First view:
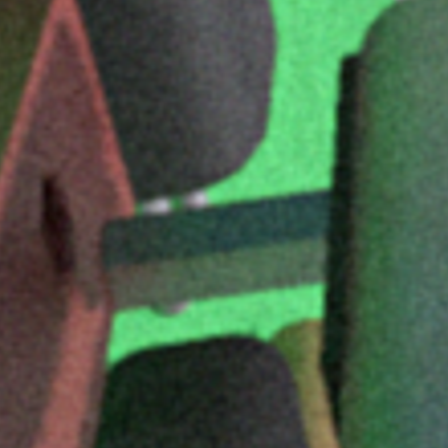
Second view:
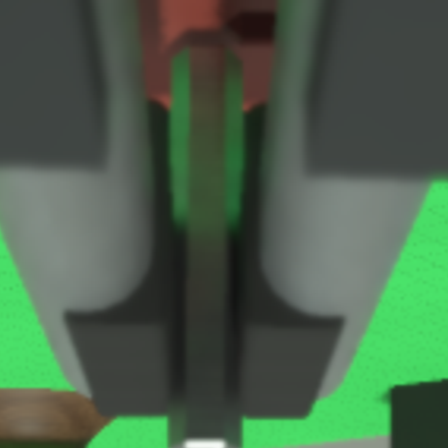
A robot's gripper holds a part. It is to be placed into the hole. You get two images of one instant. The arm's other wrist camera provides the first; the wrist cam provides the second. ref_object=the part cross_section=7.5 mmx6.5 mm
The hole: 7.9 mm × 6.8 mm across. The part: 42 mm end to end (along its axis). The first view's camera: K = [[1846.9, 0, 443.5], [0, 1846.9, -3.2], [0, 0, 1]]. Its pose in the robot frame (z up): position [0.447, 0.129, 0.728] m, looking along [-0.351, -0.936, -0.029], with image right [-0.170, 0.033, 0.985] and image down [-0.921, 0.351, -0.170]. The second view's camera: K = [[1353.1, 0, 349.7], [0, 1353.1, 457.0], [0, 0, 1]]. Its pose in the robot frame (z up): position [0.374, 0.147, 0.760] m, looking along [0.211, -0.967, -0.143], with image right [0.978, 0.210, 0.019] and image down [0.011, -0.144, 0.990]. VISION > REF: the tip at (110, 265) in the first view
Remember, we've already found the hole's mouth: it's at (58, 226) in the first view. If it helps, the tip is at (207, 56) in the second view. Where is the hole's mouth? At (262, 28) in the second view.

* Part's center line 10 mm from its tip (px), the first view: (250, 245)
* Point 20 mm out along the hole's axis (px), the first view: (349, 176)
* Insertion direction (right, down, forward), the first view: [-0.98, 0.17, 0.03]
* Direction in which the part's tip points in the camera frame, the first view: [-0.99, 0.15, 0.05]
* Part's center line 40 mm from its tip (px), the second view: (204, 431)
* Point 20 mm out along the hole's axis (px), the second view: (264, 215)
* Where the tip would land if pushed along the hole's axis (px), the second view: (207, 39)
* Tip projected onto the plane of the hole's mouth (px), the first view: (84, 269)
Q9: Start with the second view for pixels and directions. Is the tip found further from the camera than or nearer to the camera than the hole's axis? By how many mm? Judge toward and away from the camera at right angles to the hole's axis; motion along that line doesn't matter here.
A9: Further, 2.6 mm
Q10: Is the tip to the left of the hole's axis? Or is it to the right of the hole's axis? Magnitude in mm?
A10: Left, 5.7 mm
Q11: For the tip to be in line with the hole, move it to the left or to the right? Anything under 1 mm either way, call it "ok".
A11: Right
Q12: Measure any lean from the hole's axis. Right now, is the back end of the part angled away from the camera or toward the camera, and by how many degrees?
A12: Toward the camera, 2 degrees
